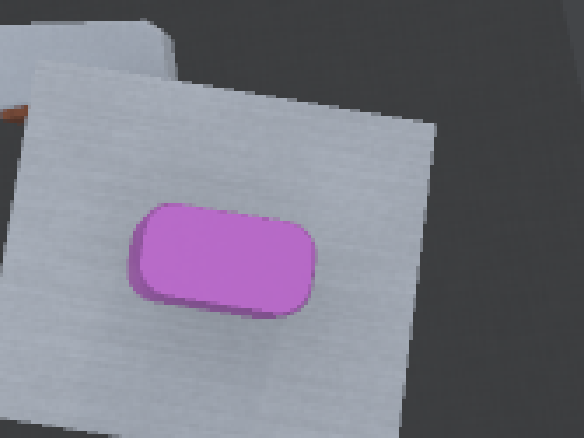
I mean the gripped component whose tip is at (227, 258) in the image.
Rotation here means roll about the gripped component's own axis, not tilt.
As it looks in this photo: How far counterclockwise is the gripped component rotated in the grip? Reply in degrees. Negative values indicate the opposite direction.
-16
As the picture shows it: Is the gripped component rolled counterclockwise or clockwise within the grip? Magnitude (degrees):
Clockwise, 16°
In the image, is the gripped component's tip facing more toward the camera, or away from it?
Toward
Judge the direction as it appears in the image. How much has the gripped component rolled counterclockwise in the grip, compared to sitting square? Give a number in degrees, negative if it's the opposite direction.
-16
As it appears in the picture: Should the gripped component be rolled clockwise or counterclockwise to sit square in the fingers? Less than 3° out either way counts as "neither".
Counterclockwise
